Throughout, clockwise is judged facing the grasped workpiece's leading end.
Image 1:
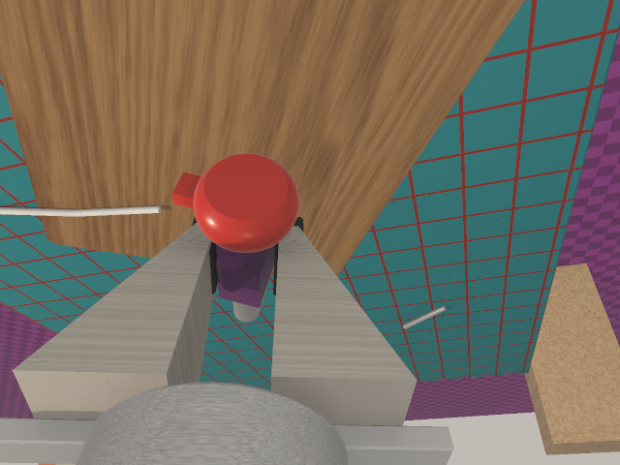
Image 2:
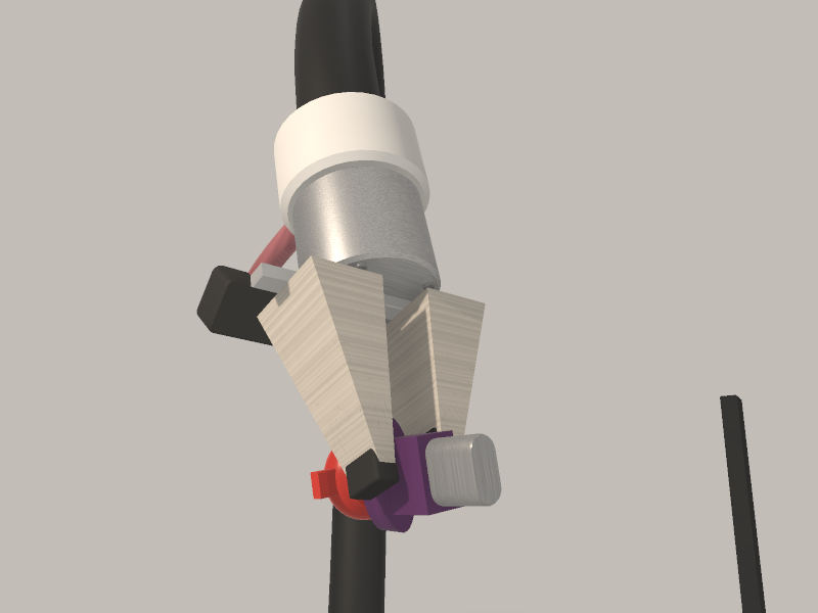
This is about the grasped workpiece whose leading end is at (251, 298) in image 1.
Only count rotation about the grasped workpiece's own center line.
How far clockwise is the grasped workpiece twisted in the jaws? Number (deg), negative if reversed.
-13
